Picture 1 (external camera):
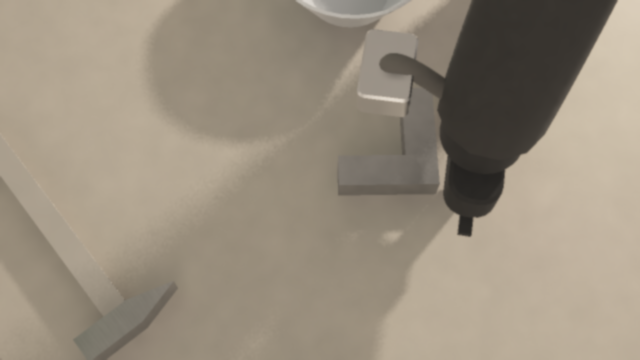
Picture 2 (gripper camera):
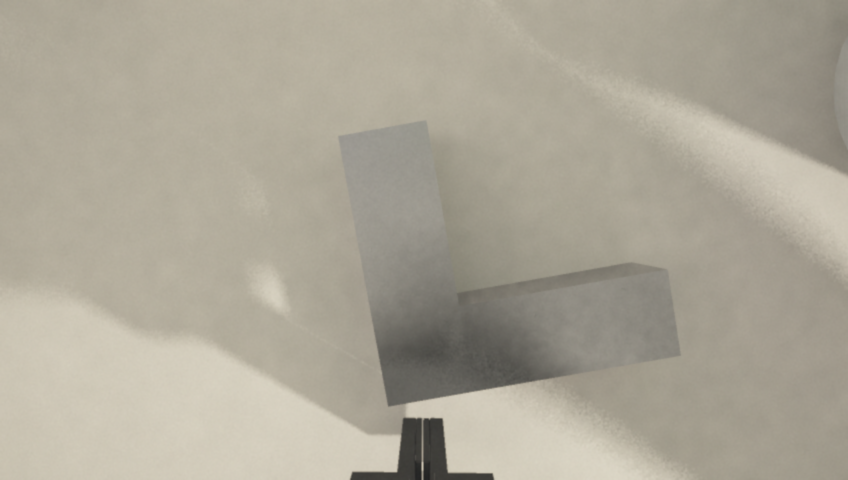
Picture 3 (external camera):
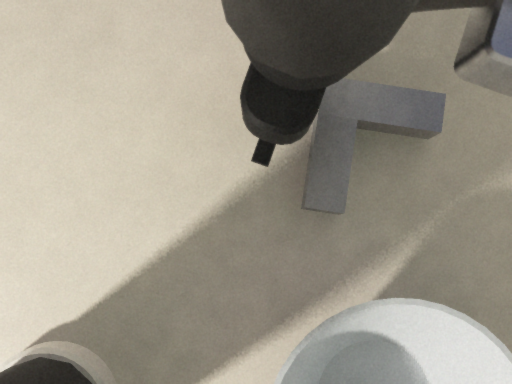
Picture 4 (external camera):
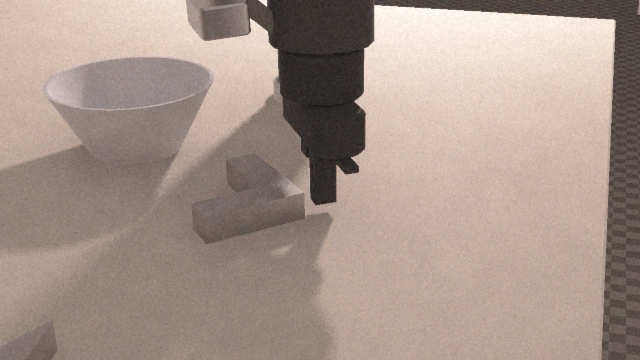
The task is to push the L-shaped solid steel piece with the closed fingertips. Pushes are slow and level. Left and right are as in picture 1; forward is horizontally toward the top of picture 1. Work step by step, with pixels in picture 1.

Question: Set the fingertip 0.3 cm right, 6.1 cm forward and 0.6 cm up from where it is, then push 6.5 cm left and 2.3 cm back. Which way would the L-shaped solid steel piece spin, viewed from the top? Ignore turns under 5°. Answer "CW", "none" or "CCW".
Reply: Center of mass: [400, 153]
Path: [460, 115] to [387, 138]
Looking along the push, its line passes 1.7 cm right of the center of mass.
Pushing on the right turns it counterclockwise.
Answer: CCW
